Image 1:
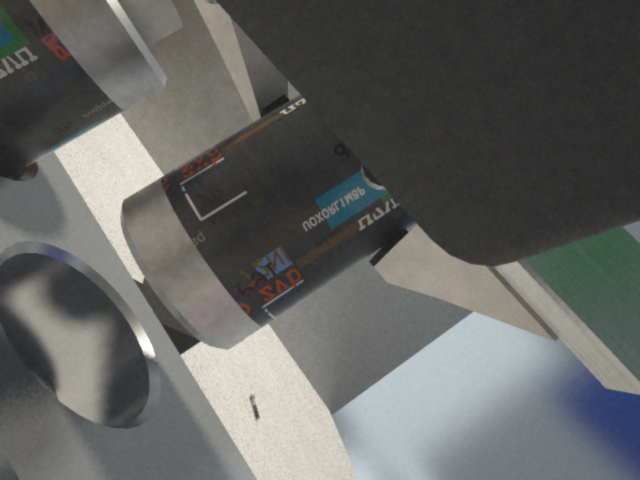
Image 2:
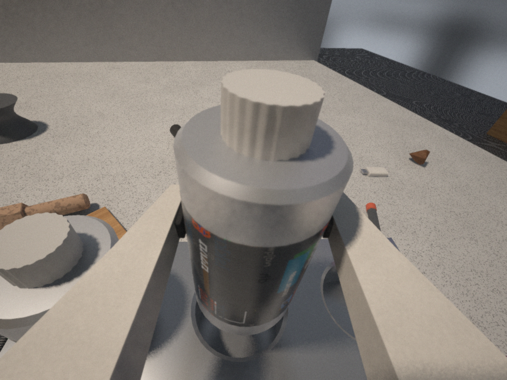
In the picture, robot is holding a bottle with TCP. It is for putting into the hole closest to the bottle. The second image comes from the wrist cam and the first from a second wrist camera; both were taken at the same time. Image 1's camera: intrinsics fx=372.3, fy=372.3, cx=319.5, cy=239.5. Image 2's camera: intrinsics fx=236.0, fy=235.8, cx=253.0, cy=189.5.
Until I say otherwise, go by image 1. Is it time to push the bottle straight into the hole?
Yes. It's lined up and straight, so push it straight in.
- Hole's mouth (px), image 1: (92, 329)
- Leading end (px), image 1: (176, 277)
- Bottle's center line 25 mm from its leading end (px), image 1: (261, 223)
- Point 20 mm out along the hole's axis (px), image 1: (165, 282)
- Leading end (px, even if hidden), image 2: (244, 283)
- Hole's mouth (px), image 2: (240, 303)
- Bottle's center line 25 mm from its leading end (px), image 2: (248, 253)
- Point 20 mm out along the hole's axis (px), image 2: (242, 286)
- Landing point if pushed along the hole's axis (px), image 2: (241, 303)
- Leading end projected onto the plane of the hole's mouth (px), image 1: (93, 330)

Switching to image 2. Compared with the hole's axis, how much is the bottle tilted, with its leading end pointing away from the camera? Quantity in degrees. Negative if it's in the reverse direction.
-0.3

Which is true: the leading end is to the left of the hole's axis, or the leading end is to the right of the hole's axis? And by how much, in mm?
0.5 mm right
